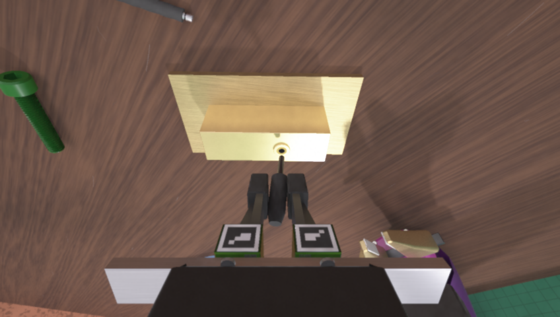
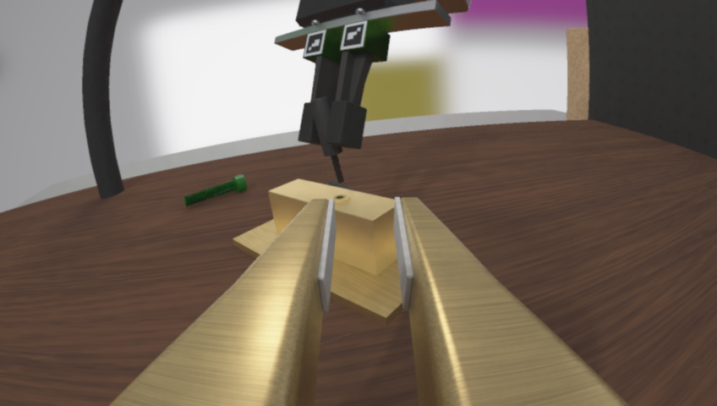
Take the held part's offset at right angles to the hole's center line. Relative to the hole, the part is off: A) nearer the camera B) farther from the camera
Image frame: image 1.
A
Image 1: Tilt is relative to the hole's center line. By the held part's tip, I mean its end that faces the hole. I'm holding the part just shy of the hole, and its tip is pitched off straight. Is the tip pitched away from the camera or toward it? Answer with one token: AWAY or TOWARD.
TOWARD
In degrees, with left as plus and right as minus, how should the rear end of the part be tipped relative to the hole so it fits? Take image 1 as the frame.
-5°
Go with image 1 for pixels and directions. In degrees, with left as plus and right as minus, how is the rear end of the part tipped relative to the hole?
+5°
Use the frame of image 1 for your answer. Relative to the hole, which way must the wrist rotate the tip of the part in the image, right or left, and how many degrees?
Left, 5 degrees
